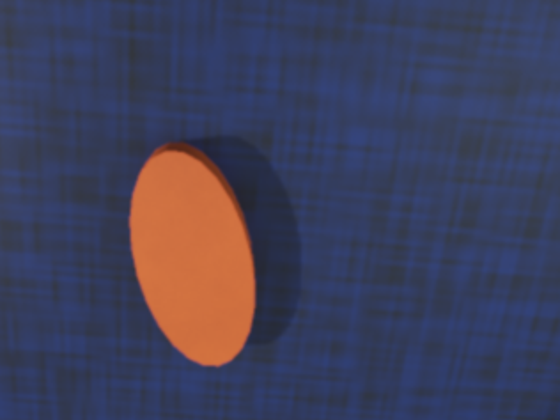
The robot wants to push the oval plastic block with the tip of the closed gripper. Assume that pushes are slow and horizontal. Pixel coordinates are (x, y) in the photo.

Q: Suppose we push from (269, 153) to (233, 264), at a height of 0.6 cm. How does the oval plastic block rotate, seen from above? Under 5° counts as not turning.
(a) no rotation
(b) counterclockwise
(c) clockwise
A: c
